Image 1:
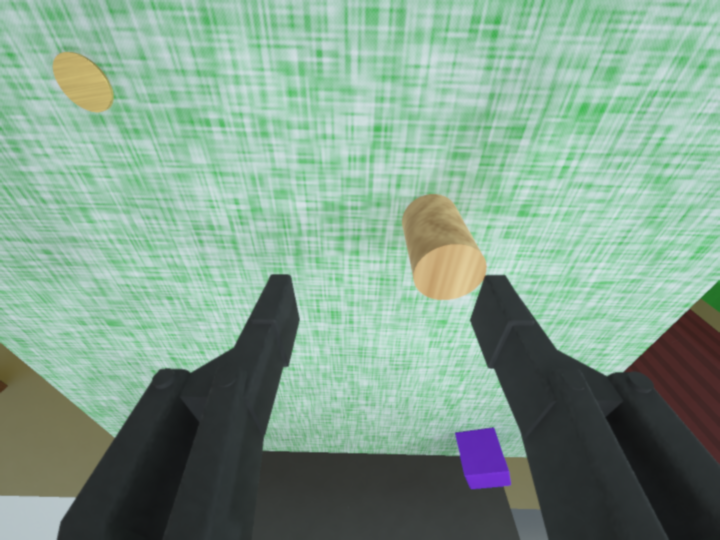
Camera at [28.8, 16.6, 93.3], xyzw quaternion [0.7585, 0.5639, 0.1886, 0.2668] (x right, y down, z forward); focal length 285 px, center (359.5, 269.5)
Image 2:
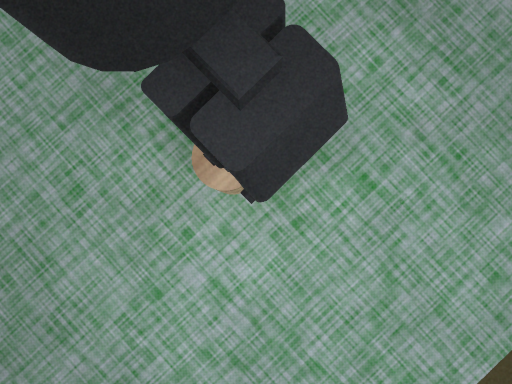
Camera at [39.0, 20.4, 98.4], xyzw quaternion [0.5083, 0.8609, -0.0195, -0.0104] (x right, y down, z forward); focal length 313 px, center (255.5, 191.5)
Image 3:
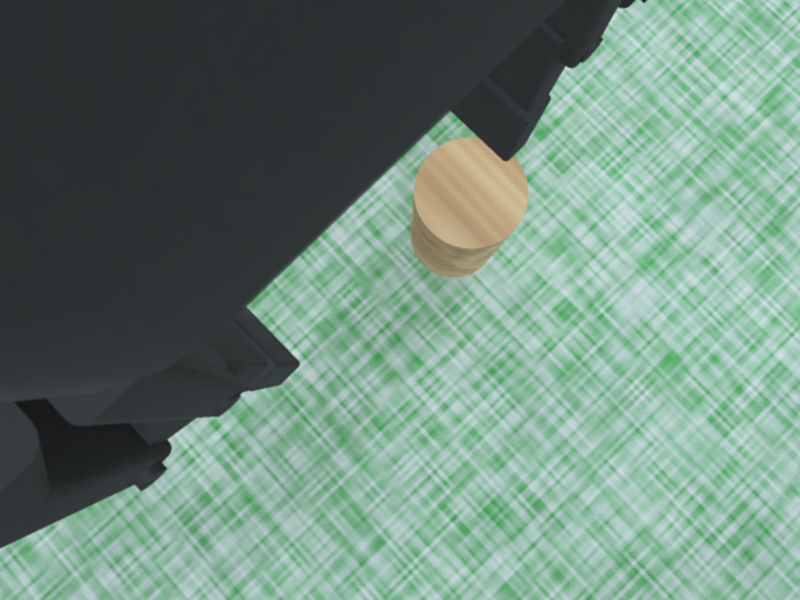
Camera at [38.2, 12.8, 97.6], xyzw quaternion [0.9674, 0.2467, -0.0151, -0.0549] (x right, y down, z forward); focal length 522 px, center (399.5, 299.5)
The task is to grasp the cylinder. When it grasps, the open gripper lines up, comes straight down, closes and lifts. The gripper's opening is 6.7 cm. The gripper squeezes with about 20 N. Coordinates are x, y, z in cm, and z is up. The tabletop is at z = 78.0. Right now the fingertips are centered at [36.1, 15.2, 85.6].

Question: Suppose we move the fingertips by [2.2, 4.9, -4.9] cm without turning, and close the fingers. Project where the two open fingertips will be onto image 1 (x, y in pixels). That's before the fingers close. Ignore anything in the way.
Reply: [416, 243] and [546, 243]

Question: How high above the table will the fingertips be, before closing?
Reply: 2.7 cm

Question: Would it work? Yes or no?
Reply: No
